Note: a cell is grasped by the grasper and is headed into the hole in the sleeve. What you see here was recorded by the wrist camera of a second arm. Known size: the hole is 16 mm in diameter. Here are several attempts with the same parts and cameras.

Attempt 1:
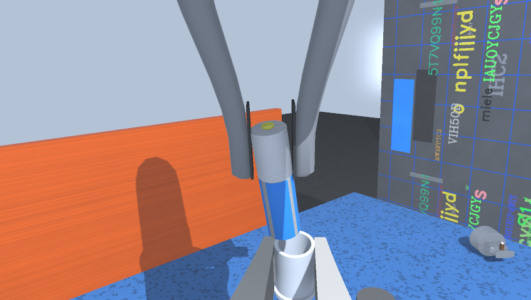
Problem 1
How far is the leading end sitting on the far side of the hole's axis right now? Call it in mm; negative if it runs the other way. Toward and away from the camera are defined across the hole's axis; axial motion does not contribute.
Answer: -7.7
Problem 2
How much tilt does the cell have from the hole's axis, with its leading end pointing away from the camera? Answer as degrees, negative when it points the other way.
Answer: 0.4

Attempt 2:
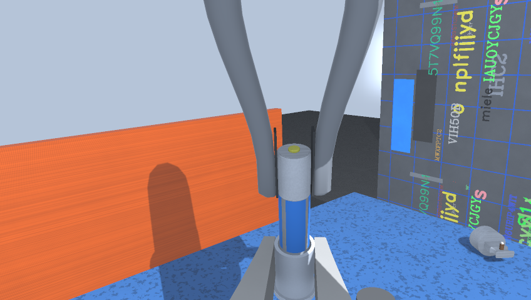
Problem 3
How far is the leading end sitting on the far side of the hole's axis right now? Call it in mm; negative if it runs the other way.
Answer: 0.0
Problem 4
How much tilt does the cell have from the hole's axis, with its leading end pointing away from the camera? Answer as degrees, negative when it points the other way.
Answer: 0.0

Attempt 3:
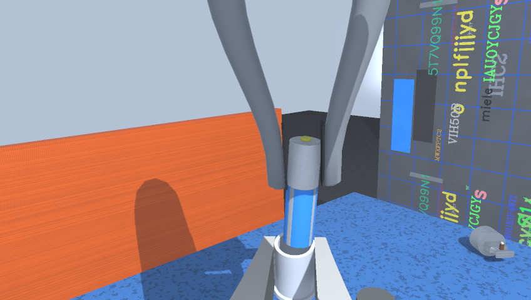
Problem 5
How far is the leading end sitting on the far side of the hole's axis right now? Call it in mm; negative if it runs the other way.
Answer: 0.6
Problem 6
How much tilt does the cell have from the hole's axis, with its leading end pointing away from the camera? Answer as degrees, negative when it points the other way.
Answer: -9.8

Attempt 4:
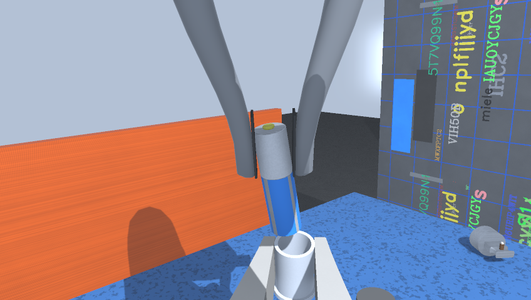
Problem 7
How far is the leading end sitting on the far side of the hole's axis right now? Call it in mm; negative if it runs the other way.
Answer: 0.1
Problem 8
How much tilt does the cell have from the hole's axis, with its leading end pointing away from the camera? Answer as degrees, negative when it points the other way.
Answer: -4.0

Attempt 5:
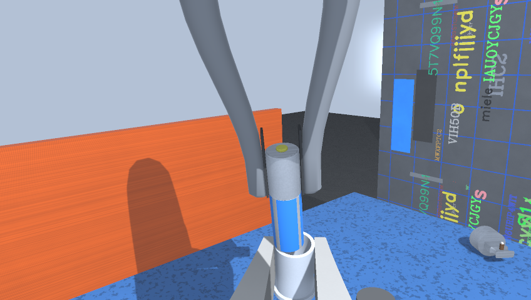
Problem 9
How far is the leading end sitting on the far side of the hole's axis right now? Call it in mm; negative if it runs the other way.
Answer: -0.2
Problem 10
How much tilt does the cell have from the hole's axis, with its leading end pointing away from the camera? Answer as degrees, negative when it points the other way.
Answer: 0.4

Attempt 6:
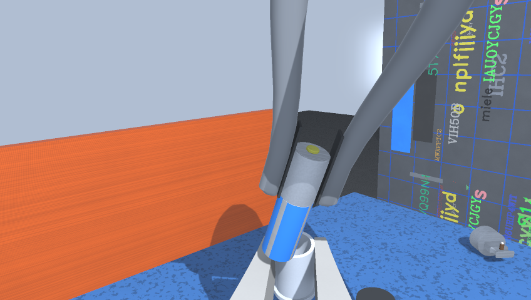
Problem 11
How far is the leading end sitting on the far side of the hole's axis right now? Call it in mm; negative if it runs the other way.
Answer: -14.9

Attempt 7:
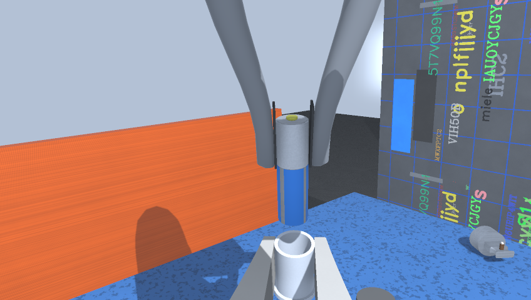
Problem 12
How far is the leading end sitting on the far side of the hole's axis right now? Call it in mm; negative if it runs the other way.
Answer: 6.1
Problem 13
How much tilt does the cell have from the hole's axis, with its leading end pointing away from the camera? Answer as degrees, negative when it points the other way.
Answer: -3.8

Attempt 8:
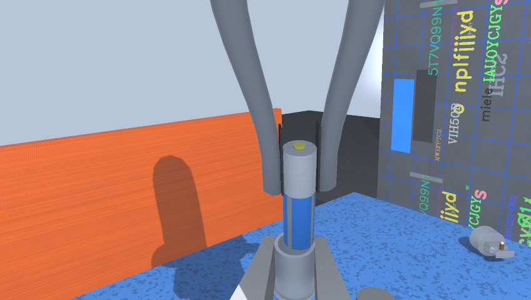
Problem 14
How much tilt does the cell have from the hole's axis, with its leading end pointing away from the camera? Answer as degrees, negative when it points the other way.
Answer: 1.5
